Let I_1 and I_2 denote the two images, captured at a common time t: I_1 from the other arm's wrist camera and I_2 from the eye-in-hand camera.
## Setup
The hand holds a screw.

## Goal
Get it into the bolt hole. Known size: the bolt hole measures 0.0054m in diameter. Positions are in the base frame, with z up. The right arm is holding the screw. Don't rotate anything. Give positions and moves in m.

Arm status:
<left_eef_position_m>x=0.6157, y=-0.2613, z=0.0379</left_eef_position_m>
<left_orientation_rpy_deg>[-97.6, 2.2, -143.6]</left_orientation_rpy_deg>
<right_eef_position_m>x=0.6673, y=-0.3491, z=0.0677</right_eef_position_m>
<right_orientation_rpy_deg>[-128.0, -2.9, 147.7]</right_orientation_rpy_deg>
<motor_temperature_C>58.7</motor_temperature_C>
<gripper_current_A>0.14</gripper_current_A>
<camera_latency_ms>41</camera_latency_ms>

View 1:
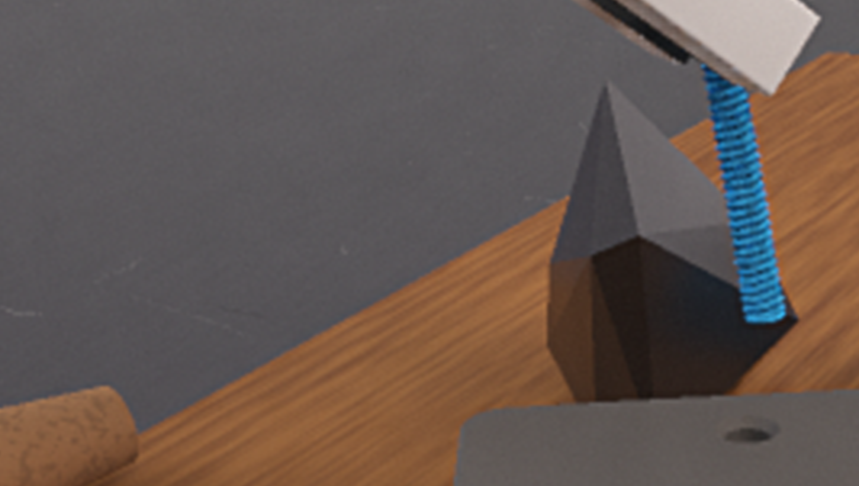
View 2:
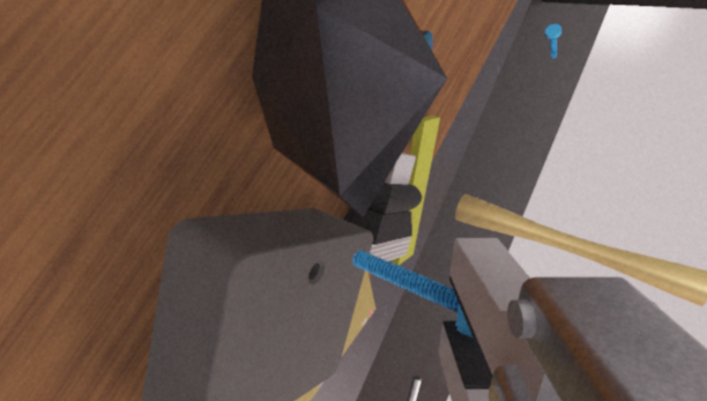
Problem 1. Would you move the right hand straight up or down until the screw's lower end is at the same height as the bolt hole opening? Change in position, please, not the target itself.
x=0.0000, y=0.0000, z=-0.0104
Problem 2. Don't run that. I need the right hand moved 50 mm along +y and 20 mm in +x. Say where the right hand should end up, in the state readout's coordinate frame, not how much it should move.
x=0.6873, y=-0.2991, z=0.0677
